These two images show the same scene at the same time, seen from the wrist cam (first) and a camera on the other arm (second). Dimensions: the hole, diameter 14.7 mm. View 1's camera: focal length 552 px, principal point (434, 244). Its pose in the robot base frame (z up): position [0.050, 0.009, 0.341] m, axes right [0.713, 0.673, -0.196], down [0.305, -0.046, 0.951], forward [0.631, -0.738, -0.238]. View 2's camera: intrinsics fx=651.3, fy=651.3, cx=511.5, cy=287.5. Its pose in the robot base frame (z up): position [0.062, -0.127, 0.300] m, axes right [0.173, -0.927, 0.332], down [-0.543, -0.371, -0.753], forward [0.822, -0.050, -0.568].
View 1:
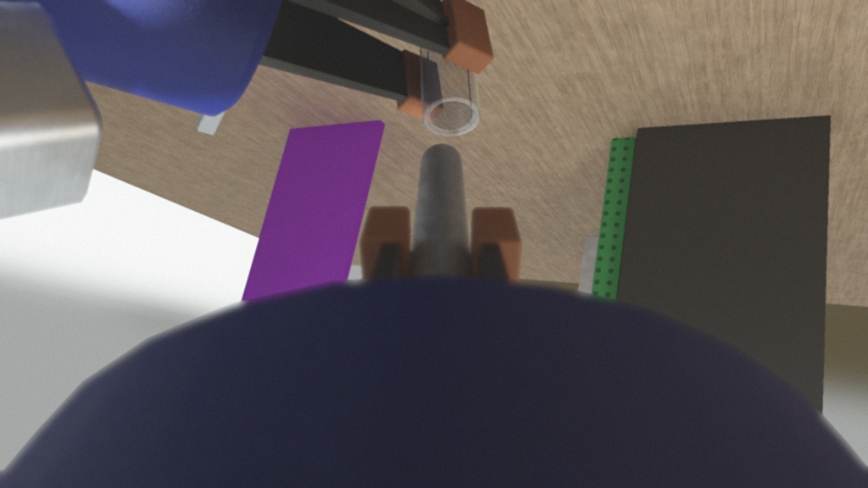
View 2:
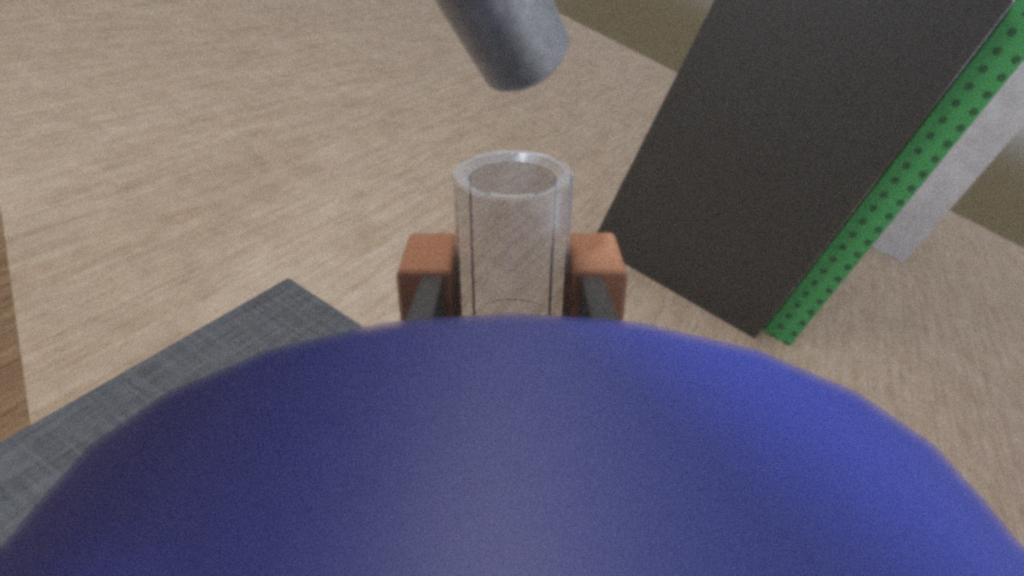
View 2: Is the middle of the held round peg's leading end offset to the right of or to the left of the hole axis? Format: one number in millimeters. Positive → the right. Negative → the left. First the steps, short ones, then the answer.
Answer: Tip at (528, 62), hole at (512, 172)
Gap along the axis ≈ 18.6 mm
Pushed straight in, it lands at (526, 181)
Its miss has a component of 13.9 px to the right
Scale that way ≈ 6.15 px/mm
Offset = 13.9 / 6.15 = 2.3 mm
Answer: 2.3
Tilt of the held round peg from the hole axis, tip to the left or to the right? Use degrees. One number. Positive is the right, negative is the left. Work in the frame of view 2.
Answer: 25
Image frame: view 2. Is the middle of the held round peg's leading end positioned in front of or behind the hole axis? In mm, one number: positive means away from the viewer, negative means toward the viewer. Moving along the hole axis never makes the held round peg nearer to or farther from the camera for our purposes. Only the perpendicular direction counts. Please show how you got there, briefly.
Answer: View 2: tip at (528, 62), hole at (512, 172)
View 1: tip at (441, 162), hole at (451, 118)
Let g be the gap along the axis, d the offset away from view 2's camera, and s the offset to the right in view 2
s ≈ 2.3 mm
In view 2 it looks 15.6 mm out along the axis: 0.92 g + 0.4 d = 15.6
In view 1 it looks -4.2 mm across the axis (right is positive): 0.77 d - 0.64 s = -4.2
Solving: g = 18.5 mm, d = -3.5 mm
Answer: -3.5
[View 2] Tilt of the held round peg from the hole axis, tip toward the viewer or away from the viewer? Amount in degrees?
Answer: Away, 24°
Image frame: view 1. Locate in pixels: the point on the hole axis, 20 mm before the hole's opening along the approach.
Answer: (454, 165)
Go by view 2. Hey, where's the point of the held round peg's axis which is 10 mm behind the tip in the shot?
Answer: (498, 5)
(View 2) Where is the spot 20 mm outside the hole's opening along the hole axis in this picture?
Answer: (513, 46)
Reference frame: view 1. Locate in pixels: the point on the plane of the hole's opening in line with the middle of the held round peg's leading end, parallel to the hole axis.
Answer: (439, 118)
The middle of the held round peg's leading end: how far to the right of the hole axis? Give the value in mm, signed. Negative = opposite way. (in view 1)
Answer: -4.2
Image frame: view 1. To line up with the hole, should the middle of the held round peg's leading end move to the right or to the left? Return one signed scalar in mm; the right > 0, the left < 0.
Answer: 4.2
